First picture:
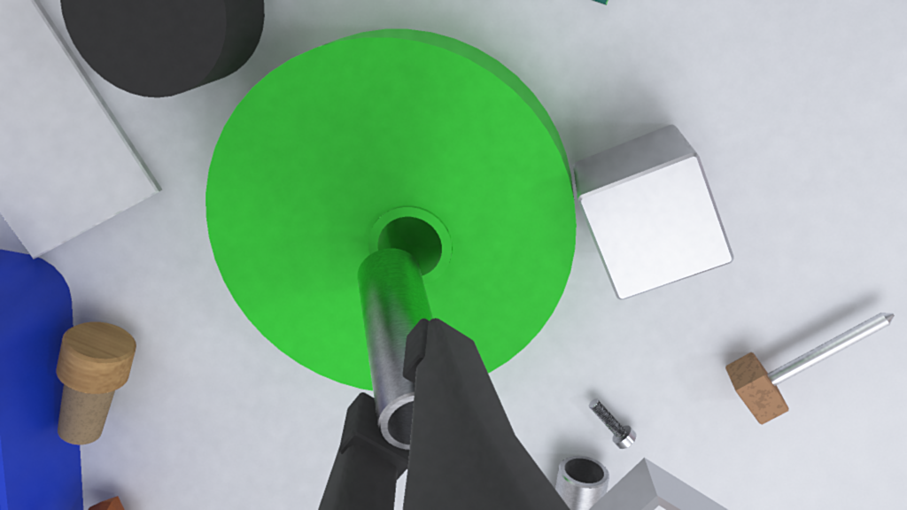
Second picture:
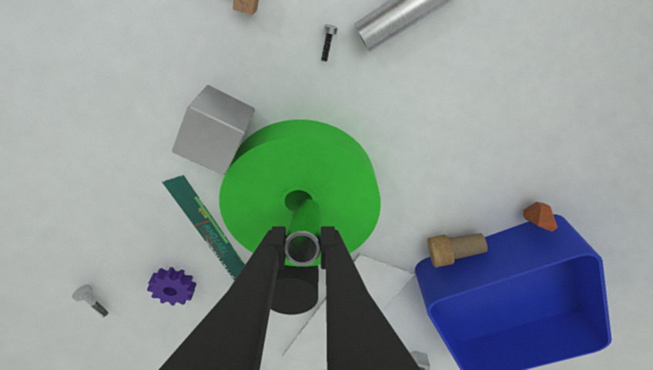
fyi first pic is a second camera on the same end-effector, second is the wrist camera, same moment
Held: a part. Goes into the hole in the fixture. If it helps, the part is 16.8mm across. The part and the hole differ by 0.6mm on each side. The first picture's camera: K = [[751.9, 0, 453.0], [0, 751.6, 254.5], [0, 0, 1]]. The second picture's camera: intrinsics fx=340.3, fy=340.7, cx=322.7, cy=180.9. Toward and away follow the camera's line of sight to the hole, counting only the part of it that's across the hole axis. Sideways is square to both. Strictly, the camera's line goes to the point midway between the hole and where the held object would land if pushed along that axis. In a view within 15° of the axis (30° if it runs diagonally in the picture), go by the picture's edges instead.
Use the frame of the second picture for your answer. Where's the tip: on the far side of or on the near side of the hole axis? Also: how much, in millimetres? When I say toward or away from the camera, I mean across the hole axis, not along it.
0 mm
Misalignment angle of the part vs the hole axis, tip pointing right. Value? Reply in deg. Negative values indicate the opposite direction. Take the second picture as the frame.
+2
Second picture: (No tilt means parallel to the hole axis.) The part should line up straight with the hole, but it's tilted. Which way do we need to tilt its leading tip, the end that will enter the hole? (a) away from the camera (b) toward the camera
b
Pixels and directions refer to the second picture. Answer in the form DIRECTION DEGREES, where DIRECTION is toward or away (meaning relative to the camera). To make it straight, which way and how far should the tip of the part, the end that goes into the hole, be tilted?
toward 21
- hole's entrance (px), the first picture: (409, 247)
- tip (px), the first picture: (388, 274)
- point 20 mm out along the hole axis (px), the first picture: (396, 275)
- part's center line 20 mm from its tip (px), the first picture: (398, 320)
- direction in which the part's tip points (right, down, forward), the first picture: [-0.18, -0.54, 0.82]
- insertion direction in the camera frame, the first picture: [0.11, -0.36, 0.93]
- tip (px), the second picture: (307, 212)
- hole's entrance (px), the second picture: (298, 201)
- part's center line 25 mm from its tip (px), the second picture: (305, 226)
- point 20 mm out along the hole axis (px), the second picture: (296, 222)
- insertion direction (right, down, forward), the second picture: [-0.01, -0.55, 0.84]
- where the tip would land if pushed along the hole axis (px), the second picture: (307, 202)
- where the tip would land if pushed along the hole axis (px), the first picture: (395, 261)
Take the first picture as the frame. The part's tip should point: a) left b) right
b
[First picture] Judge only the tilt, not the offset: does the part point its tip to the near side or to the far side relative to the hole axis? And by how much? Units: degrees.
4° to the near side
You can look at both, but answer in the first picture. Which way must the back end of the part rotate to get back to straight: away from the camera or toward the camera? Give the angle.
Toward the camera, 4°
